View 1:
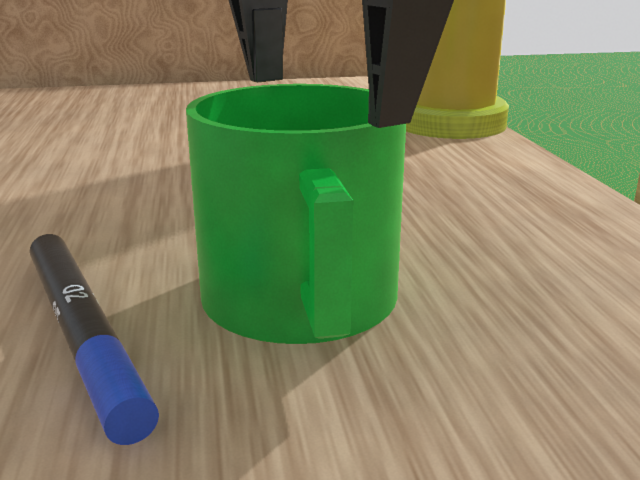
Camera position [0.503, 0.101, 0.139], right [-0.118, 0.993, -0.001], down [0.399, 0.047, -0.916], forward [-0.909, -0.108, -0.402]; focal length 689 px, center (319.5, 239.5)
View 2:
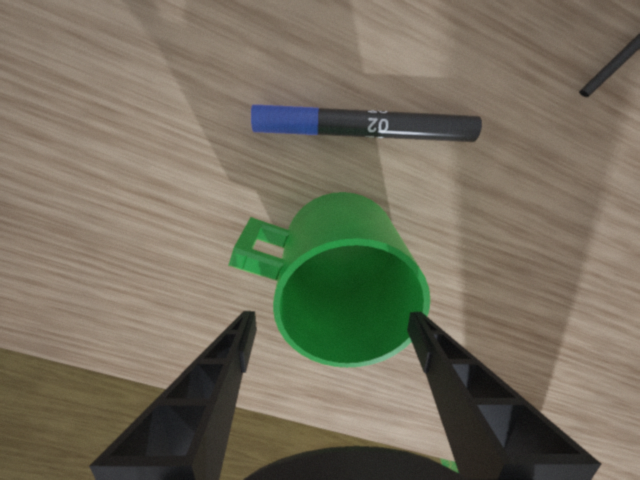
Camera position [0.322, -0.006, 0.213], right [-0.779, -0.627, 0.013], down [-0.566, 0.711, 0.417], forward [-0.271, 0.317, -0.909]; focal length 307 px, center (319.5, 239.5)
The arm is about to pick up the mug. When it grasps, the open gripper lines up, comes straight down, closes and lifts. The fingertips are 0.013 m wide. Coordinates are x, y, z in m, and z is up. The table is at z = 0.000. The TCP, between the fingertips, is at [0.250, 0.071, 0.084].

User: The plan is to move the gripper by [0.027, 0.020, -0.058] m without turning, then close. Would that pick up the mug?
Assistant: Yes.

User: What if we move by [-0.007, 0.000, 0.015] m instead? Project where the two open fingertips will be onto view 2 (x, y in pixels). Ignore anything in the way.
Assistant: [263, 348] and [427, 348]

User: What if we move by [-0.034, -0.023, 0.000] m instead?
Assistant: [334, 324] and [483, 324]

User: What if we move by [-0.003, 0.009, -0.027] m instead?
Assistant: [260, 303] and [389, 303]

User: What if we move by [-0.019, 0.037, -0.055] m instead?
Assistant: [262, 315] and [369, 316]

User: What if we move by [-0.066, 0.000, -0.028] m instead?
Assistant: [347, 342] and [466, 342]

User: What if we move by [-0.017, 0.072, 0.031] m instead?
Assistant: [195, 461] and [348, 460]

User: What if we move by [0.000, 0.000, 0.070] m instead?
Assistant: [217, 465] and [467, 463]
